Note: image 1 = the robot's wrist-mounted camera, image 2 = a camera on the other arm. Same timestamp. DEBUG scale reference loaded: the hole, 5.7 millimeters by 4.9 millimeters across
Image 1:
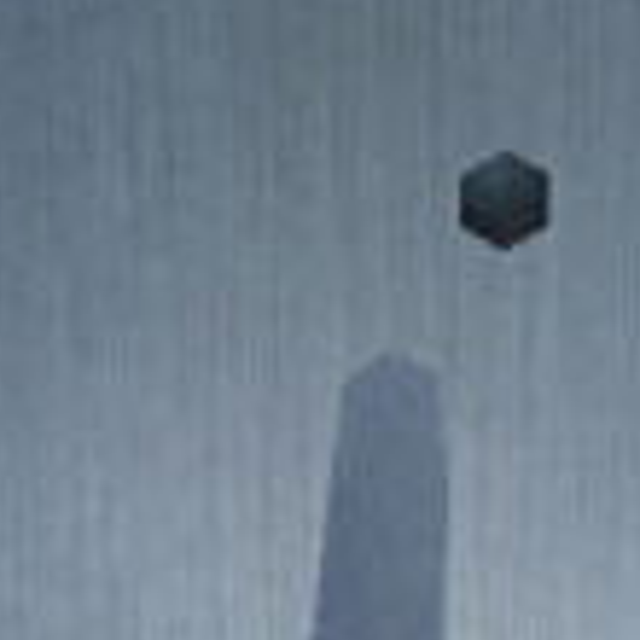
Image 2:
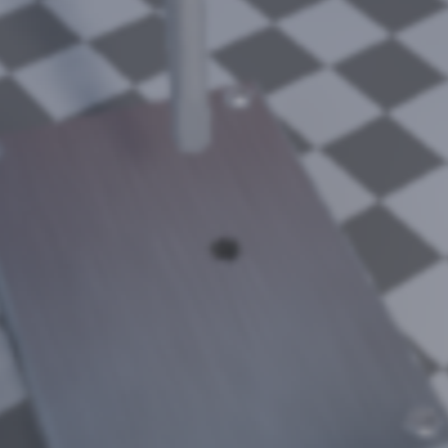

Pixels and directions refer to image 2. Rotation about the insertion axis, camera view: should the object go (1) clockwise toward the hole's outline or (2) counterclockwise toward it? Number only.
1
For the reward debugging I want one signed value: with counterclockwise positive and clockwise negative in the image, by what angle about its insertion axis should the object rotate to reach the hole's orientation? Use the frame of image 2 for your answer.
-5°
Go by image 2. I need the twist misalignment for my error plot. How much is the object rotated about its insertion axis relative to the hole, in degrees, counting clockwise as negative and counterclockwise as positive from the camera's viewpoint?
5°
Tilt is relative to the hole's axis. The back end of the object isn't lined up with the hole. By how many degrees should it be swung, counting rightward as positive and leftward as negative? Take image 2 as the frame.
+2°
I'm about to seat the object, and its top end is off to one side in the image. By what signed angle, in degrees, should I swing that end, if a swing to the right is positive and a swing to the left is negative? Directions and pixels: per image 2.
2°
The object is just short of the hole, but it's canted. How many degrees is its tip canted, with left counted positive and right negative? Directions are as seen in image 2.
-2°
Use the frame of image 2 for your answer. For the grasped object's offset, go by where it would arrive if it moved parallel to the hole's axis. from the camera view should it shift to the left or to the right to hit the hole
to the right
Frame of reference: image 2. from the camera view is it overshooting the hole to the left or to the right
to the left
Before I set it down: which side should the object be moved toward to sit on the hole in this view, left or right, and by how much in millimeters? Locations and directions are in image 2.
Right, 5 millimeters
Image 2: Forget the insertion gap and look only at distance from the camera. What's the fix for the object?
Move it away from the camera.
